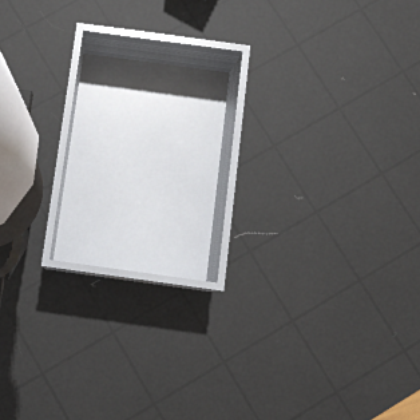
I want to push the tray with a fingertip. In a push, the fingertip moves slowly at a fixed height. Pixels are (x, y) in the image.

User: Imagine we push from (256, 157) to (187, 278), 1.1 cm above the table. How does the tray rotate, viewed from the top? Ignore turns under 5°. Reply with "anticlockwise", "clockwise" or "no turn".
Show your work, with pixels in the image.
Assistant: In the image, it goes mostly down.
The center of mass is at (144, 162).
The push's line passes right of the center of mass.
Pushing down, right of the center of mass, turns it clockwise.
Answer: clockwise
